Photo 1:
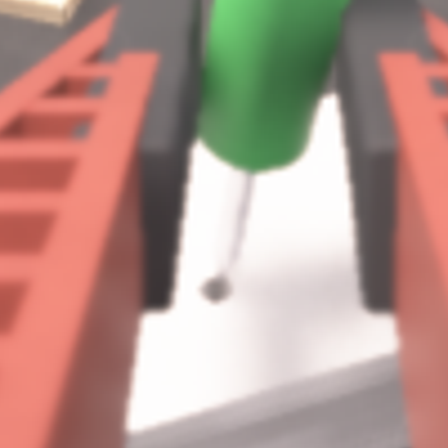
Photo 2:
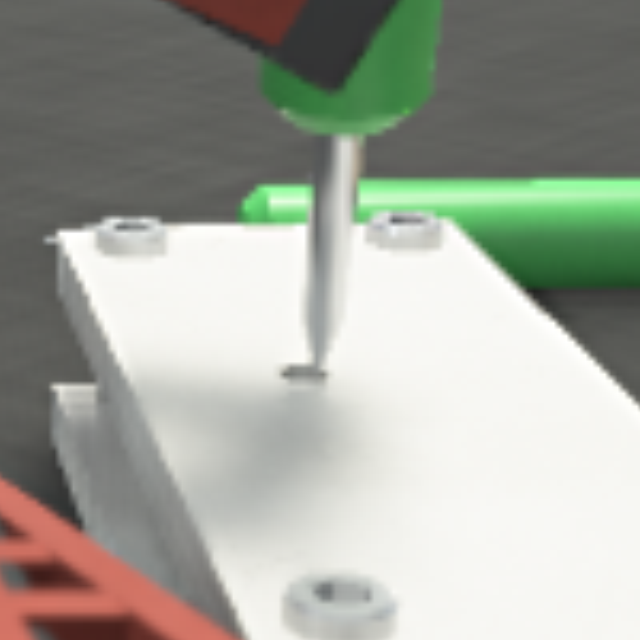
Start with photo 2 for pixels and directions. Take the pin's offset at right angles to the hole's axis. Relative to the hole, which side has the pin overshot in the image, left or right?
Right
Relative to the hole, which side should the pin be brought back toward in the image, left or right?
Left
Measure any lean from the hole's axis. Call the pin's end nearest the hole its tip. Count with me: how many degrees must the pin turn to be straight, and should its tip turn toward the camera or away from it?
9 degrees, toward the camera.
